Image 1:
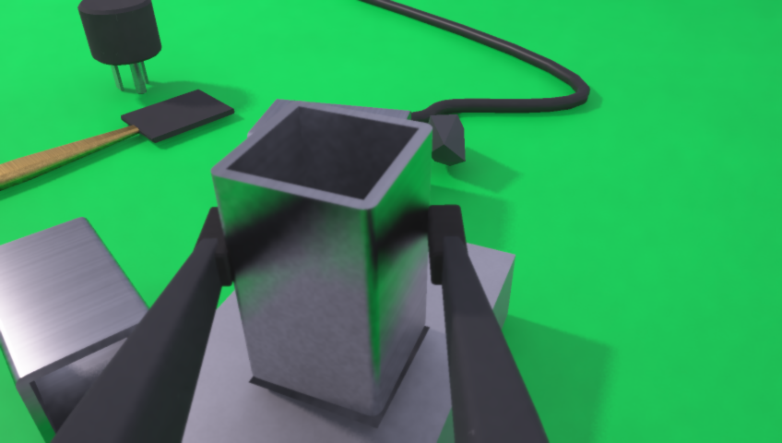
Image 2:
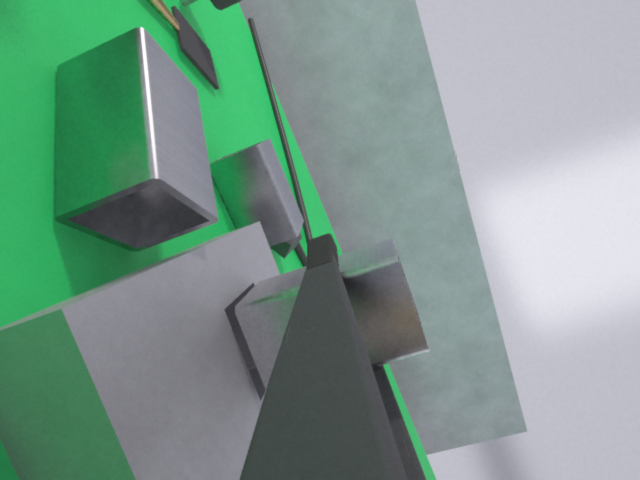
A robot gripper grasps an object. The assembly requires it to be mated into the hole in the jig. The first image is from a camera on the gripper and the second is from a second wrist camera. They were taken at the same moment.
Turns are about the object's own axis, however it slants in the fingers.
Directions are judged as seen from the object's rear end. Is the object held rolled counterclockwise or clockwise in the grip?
Clockwise
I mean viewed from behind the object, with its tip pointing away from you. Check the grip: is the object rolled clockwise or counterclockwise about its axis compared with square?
Clockwise
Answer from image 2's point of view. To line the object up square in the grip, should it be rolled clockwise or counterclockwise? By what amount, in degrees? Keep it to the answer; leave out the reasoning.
22.1° counterclockwise
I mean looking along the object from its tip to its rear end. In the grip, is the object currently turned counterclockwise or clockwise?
Counterclockwise
